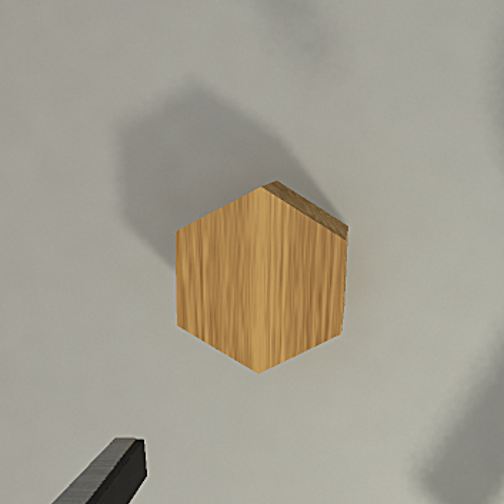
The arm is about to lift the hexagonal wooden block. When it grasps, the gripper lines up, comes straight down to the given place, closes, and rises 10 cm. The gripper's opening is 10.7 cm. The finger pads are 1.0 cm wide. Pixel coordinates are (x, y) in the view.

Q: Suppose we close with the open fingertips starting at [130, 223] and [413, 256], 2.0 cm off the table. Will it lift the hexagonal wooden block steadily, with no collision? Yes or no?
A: Yes
